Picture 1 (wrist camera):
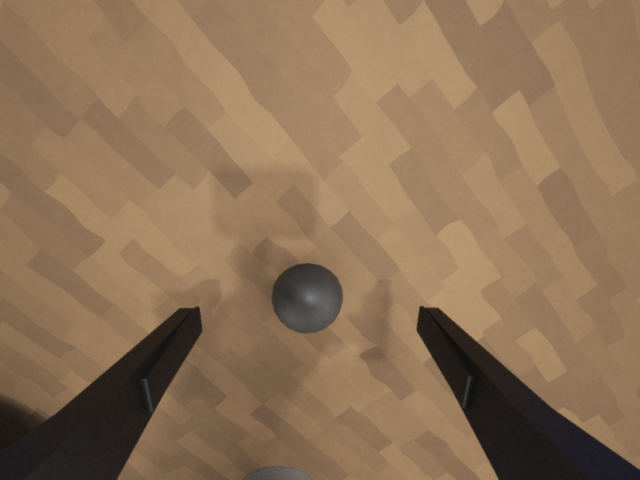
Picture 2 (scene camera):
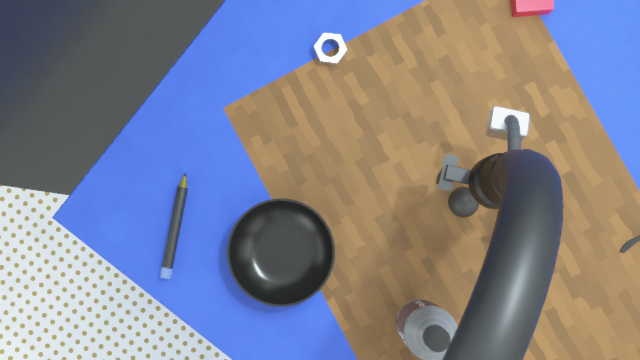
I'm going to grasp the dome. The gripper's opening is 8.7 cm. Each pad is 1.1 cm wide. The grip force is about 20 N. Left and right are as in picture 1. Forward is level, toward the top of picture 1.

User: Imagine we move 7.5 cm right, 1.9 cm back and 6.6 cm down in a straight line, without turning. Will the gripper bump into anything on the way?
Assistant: Yes
